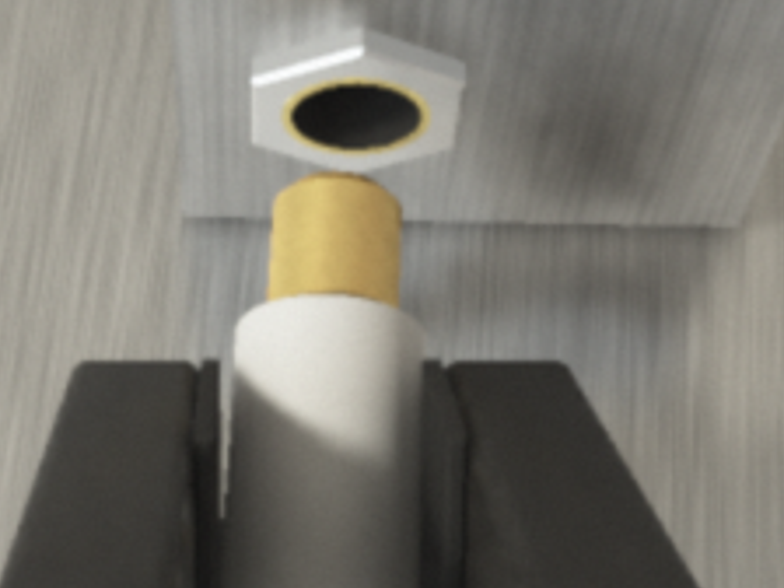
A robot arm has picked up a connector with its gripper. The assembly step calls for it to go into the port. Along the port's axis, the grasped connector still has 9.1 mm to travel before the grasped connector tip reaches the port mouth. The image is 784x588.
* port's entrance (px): (356, 117)
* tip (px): (338, 192)
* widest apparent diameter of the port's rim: 131 px
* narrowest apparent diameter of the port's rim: 67 px
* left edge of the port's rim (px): (290, 117)
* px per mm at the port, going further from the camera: 5.7
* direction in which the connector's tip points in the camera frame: [0.06, -0.91, 0.41]
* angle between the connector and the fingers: 52.4°
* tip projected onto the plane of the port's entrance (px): (339, 103)
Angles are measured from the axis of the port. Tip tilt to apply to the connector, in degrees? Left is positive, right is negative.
+2.3°
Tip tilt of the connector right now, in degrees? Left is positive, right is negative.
-2.3°
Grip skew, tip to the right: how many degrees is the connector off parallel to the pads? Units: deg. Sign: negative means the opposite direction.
3.5
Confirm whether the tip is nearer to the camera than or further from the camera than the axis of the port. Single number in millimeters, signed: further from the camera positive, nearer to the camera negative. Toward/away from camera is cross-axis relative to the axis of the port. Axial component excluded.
-2
